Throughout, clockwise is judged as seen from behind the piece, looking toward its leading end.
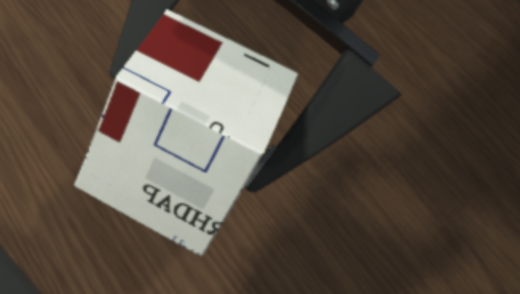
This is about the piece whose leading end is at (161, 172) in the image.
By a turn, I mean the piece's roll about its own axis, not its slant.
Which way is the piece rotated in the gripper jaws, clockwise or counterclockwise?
clockwise
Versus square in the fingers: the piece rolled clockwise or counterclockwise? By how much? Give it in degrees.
clockwise, 13°
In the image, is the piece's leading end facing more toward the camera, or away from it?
toward
